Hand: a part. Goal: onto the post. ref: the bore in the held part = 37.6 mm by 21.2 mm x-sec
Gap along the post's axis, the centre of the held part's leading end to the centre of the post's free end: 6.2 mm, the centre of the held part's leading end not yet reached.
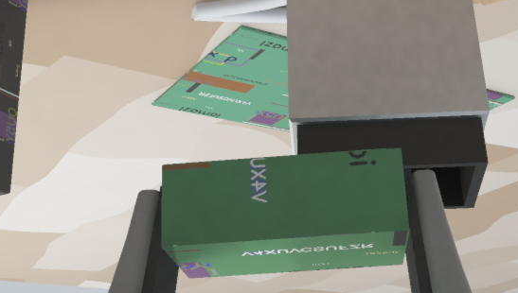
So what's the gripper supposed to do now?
Swing the part's tail end 8 deg to the near side, pivoting on its leading end. Move the part 20.0 mm right and 19.3 mm to the far side. Then slide it straight on.

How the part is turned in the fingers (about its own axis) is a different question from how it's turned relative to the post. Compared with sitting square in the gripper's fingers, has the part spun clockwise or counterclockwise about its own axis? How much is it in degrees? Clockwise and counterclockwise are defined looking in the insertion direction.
0 deg
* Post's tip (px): [390, 189]
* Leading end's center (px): [286, 178]
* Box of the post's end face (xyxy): [297, 162, 488, 214]
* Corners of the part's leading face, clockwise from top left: [161, 163], [400, 146], [395, 191], [188, 205]
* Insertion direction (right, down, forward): [-0.02, -0.87, 0.50]
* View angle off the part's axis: 71 deg
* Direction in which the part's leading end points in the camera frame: [-0.05, -0.93, 0.37]
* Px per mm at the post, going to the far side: 2.2
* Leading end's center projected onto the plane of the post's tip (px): [285, 149]
